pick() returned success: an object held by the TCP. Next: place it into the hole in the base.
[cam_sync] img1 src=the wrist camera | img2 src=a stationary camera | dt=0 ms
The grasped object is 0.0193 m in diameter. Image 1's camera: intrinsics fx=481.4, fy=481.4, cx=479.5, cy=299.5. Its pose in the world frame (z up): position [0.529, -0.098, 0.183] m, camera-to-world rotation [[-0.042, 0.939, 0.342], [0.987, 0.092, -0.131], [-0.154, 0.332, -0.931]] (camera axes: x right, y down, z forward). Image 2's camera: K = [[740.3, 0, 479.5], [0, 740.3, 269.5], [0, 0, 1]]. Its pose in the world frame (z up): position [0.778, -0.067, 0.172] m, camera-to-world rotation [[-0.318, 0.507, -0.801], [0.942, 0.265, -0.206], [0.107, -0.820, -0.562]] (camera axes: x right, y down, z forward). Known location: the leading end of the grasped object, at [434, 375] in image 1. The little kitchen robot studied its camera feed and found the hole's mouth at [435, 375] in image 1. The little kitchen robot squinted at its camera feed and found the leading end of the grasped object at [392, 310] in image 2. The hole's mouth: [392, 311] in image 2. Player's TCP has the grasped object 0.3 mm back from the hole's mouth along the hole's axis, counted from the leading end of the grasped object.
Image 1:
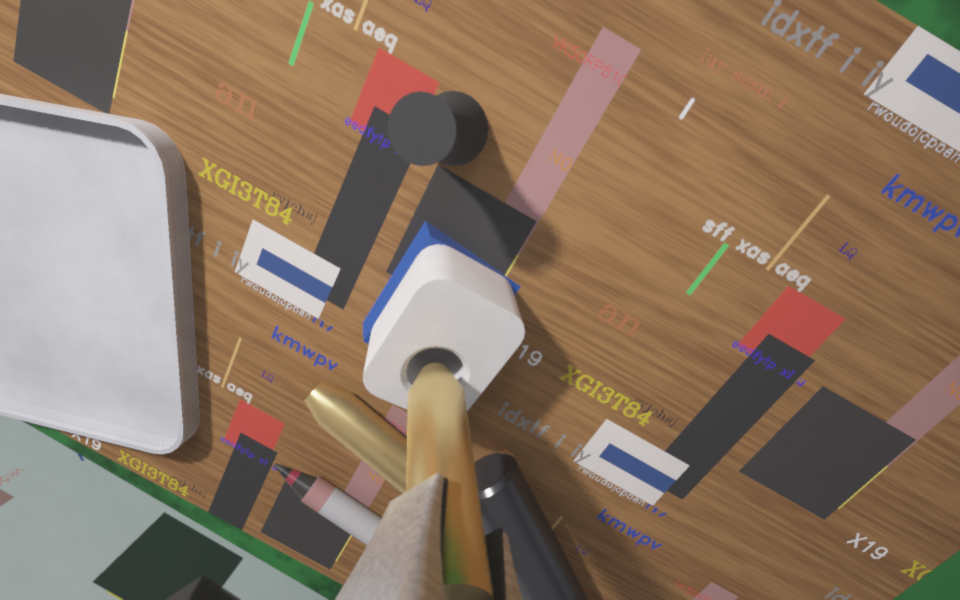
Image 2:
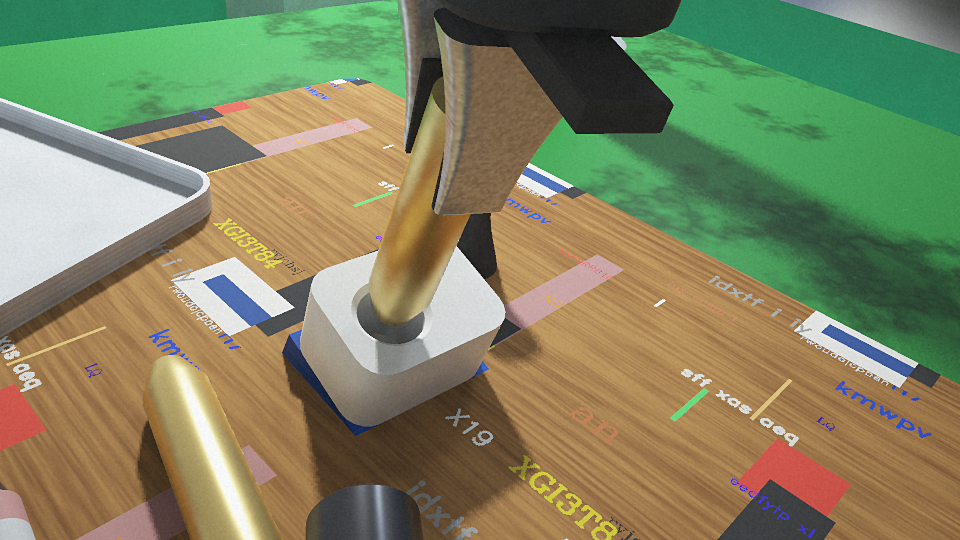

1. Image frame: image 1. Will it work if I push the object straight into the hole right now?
Yes. It's lined up and straight, so push it straight in.
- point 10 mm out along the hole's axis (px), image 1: [435, 393]
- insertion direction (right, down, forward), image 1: [-0.09, -0.48, 0.87]
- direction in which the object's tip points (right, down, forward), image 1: [-0.12, -0.49, 0.86]
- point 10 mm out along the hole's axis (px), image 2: [399, 290]
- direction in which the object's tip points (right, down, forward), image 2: [-0.31, 0.62, 0.72]
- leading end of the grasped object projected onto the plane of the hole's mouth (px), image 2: [392, 311]
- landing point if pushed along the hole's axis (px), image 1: [434, 375]

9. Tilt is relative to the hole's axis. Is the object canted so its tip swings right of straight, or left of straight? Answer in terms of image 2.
Left

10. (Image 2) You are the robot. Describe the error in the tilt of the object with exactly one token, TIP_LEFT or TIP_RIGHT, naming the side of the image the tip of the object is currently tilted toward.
TIP_LEFT
